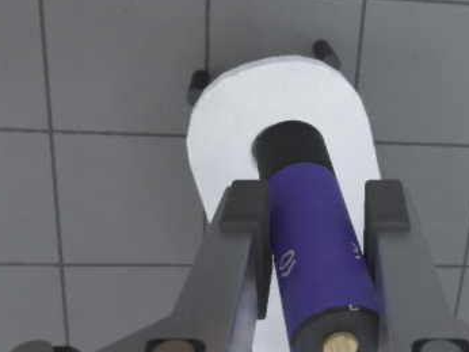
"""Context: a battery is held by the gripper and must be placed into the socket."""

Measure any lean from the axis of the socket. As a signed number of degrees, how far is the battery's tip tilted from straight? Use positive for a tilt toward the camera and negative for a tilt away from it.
+14°
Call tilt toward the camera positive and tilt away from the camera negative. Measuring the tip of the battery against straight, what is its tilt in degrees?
+14°
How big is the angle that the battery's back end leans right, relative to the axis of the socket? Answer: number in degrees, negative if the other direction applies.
1
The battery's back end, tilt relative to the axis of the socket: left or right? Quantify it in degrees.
Right, 1°
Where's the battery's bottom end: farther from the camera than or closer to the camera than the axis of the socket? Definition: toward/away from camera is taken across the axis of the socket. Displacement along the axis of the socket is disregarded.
Closer
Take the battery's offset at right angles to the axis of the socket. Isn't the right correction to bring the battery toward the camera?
No
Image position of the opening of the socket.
(282, 154)
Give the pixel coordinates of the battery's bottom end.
(290, 149)
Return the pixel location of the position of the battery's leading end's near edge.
(284, 119)
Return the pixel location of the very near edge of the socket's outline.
(276, 124)
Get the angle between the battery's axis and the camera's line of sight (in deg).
34°
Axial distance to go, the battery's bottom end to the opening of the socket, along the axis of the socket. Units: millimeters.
27.8 mm
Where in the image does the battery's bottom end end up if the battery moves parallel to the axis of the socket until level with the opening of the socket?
(281, 110)
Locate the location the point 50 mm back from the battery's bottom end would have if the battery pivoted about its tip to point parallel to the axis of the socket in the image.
(318, 277)
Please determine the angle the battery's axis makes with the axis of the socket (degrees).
14°
